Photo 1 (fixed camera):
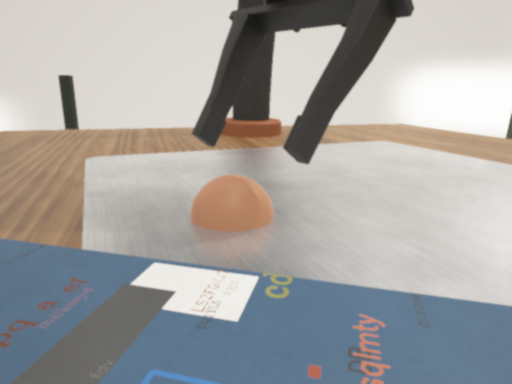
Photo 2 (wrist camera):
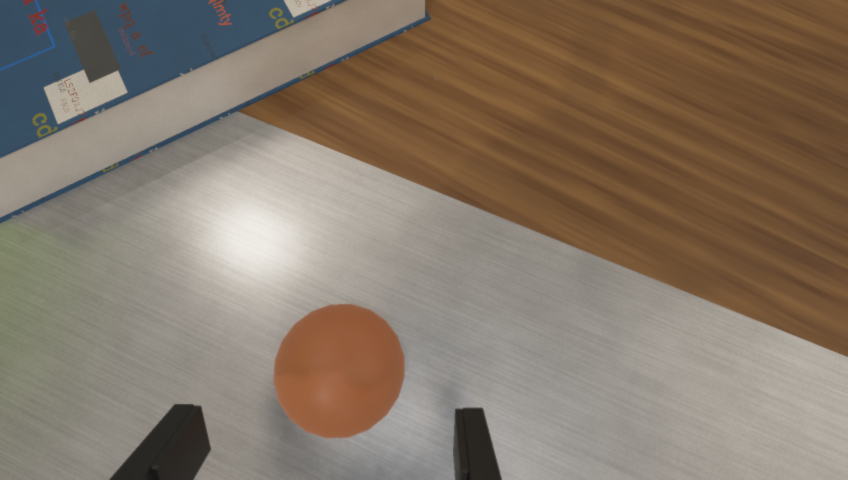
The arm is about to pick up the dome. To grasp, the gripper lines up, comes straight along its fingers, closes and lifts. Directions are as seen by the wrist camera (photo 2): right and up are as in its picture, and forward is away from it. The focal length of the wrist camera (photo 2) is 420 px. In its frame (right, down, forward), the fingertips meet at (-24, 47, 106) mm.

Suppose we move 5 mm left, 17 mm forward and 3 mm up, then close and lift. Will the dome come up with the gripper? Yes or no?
No

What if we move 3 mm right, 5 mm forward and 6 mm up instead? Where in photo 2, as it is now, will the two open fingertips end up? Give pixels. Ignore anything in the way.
(229, 396) and (464, 398)
